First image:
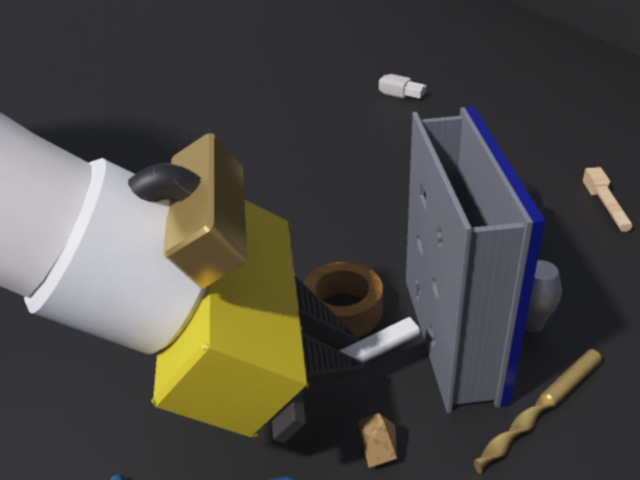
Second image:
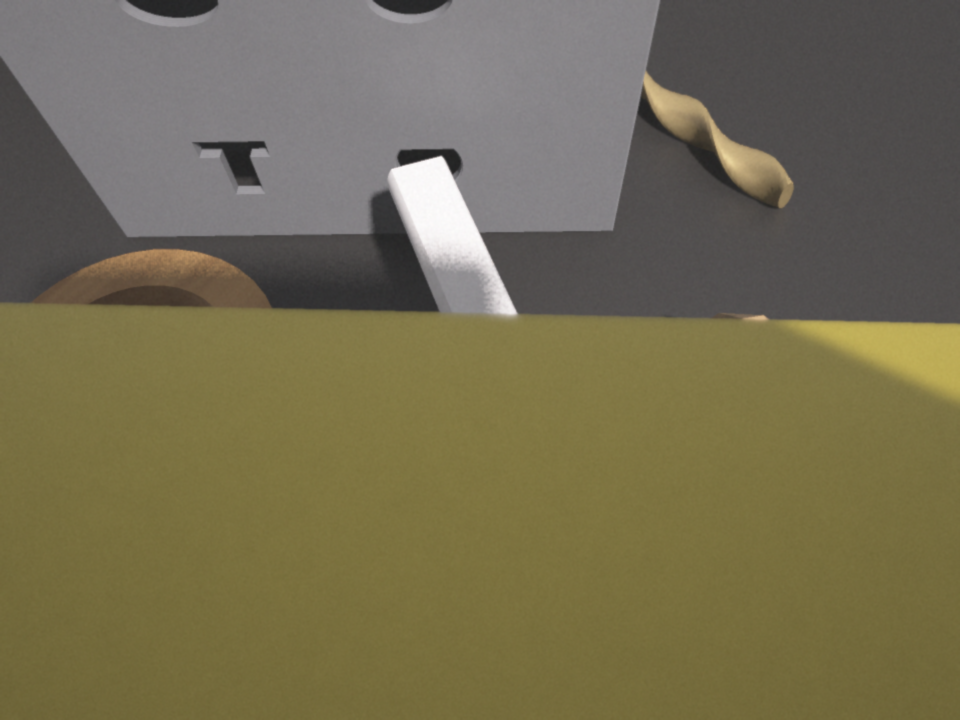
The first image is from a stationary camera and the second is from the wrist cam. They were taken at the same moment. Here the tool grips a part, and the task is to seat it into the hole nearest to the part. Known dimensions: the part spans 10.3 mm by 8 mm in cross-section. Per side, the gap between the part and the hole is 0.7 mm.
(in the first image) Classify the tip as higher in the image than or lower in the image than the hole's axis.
higher
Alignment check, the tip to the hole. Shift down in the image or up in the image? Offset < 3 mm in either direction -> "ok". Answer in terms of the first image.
down
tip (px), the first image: (414, 326)
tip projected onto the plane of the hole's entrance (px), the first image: (432, 324)
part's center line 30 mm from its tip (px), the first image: (363, 350)
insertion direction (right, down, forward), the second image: [0.01, -0.86, 0.51]
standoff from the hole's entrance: 9.5 mm
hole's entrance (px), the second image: (428, 166)
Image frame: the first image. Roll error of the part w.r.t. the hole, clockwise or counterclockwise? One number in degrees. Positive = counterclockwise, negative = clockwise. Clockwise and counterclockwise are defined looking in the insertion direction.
-3
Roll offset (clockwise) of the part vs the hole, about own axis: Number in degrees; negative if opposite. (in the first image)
3
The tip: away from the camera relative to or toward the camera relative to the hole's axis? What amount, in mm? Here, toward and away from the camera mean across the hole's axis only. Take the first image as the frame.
toward, 4.5 mm
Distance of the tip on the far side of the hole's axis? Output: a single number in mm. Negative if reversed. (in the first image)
-4.5
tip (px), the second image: (417, 175)
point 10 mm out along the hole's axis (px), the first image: (412, 337)
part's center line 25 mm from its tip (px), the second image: (471, 297)
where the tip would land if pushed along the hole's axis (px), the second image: (420, 135)
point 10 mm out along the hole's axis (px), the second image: (426, 207)
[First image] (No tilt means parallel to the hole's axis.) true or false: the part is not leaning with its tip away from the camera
false
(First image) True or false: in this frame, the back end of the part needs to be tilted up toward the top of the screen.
True
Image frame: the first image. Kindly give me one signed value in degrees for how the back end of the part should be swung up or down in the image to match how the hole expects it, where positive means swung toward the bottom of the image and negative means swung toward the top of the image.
-18°
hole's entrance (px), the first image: (432, 335)
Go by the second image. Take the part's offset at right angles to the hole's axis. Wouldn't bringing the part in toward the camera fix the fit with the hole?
No
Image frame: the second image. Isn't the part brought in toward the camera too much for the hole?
Yes
